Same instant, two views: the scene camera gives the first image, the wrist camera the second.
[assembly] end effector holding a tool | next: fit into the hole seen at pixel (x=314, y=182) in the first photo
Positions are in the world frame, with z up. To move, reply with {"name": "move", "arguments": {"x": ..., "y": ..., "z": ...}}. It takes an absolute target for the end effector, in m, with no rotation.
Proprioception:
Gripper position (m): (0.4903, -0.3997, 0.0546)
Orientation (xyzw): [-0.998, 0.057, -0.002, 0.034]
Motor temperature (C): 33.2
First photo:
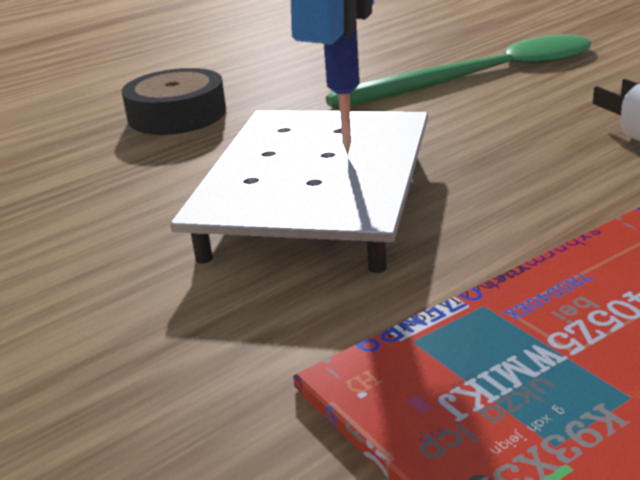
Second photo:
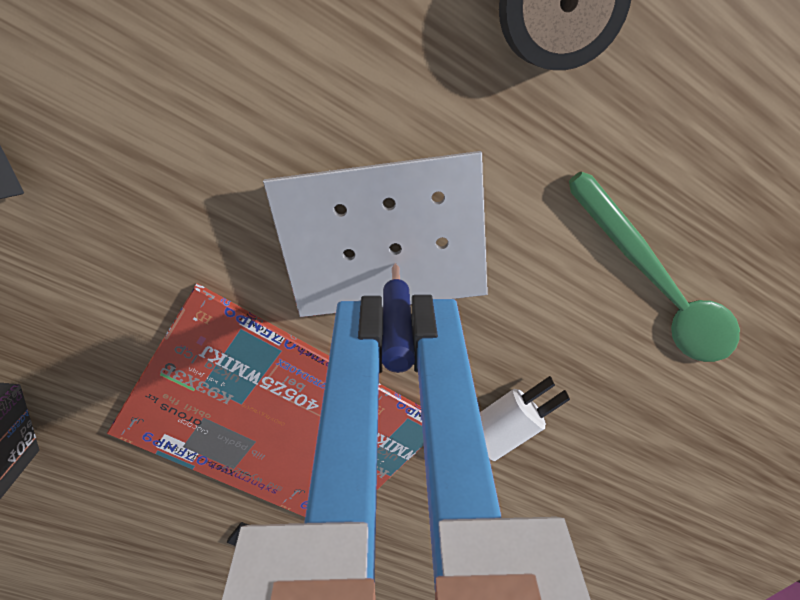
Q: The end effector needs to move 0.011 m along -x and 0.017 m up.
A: {"name": "move", "arguments": {"x": 0.4793, "y": -0.3997, "z": 0.0716}}
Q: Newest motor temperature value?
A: 33.2 C
